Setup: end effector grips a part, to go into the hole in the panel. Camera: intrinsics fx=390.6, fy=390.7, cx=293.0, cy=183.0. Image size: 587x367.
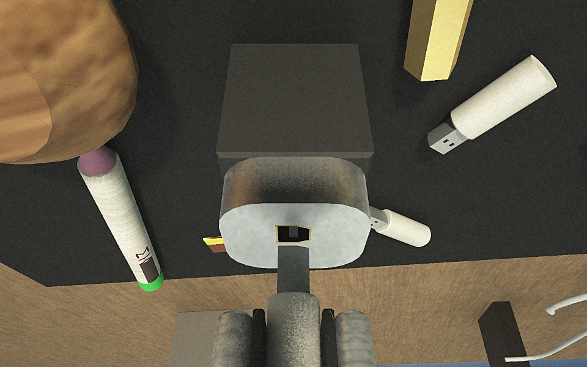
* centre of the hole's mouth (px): (293, 234)
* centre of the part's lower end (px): (293, 252)
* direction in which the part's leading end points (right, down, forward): [0.00, -0.82, 0.57]
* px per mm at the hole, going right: 4.0
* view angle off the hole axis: 62 deg
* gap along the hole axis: 4.9 mm
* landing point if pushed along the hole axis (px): (293, 234)
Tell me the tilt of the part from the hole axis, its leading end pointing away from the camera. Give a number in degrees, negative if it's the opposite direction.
0
